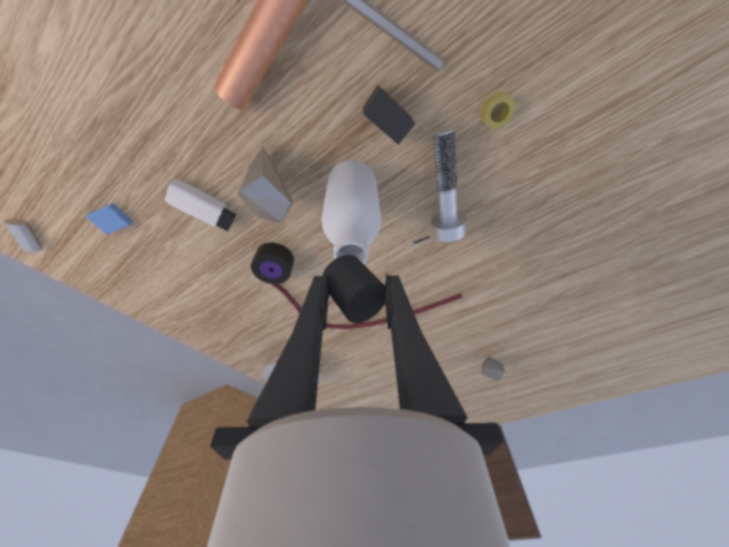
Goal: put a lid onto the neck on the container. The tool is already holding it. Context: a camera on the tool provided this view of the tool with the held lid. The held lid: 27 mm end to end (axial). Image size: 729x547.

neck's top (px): (351, 256)
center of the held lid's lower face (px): (341, 273)
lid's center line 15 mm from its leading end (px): (355, 289)
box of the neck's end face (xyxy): [334, 242, 368, 269]
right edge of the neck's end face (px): (368, 257)
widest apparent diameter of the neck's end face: 34 px
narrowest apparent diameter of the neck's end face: 27 px
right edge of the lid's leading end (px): (361, 267)
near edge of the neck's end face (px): (351, 242)
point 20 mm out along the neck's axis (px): (350, 279)
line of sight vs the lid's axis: 47 degrees
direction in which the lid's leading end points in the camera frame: [-0.52, -0.57, 0.64]
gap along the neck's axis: 13 mm
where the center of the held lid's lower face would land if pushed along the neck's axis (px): (342, 258)
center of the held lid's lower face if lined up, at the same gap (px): (350, 271)
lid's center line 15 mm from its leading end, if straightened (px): (340, 293)
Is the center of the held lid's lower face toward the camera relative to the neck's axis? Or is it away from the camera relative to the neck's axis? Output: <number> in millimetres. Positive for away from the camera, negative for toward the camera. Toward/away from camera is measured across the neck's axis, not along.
2
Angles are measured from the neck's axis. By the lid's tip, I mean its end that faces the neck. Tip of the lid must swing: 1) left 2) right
2
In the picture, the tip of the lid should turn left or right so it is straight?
right
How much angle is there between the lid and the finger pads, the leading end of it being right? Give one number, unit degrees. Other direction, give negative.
-30
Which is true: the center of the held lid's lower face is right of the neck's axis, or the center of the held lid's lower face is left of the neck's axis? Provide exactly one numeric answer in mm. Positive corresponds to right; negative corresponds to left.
-5
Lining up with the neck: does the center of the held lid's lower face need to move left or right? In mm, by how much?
5 mm right
